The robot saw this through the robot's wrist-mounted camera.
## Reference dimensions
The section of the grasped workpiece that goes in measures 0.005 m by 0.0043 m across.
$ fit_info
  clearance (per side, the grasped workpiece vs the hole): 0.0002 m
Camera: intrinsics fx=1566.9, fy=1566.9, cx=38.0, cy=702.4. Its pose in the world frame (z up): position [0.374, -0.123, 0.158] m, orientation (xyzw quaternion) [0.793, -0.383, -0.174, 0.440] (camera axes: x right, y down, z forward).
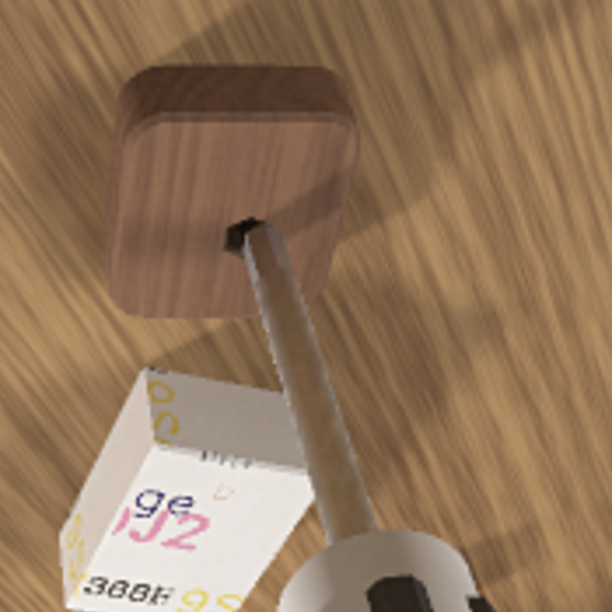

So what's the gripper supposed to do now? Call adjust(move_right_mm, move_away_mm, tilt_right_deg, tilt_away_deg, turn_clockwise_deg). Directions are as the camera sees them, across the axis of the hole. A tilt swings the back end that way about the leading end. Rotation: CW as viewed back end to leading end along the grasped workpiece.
adjust(-1.5, -0.4, -3, 9, 2)
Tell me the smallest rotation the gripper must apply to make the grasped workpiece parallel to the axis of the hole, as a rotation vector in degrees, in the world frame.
[6, -8, 0]
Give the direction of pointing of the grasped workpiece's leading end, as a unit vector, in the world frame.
[-0.13, -0.10, -0.99]
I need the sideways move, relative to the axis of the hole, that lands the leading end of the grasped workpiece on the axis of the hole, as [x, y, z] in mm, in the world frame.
[-1.0, 1.2, 0.0]
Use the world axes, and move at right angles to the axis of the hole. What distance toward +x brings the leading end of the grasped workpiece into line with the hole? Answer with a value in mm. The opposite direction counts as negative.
-1.0
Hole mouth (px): (248,238)
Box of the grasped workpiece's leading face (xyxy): [243, 222, 280, 257]
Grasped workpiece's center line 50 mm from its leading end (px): (344,507)
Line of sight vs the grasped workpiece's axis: 32°
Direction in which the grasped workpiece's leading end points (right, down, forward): [-0.07, -0.73, 0.68]
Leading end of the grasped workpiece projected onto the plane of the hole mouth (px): (261,237)
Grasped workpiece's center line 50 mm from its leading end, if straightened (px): (329,566)
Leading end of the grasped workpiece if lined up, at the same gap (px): (249,241)
